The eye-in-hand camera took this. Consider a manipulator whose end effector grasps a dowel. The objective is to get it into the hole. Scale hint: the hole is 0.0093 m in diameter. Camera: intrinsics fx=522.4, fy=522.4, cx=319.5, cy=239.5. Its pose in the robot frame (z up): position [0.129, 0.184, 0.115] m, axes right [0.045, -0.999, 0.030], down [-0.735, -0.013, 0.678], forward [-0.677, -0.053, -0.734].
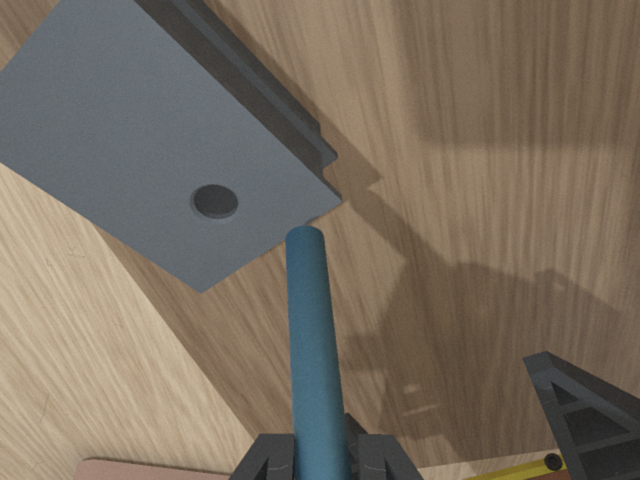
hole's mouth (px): (215, 204)
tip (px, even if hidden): (304, 237)
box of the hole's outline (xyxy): [193, 187, 237, 221]
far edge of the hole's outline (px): (215, 221)
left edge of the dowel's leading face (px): (288, 236)
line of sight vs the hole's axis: 40°
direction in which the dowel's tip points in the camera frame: [-0.08, -0.71, 0.70]
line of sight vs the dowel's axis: 45°
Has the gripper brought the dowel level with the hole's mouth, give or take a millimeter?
no
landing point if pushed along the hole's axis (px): (304, 215)
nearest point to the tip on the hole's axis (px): (211, 226)
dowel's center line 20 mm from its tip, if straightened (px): (305, 314)
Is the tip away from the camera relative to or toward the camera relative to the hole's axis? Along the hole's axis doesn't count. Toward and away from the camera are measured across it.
away
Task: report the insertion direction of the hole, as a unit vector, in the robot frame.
[0.00, 0.00, -1.00]
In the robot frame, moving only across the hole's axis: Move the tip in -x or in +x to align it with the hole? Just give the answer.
+x
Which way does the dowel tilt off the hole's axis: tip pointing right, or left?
left
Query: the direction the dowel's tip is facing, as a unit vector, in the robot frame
[0.04, 0.05, -1.00]
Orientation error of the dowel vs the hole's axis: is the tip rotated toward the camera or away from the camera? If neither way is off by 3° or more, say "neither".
neither
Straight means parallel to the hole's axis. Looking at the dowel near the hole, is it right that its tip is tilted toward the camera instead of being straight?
Yes
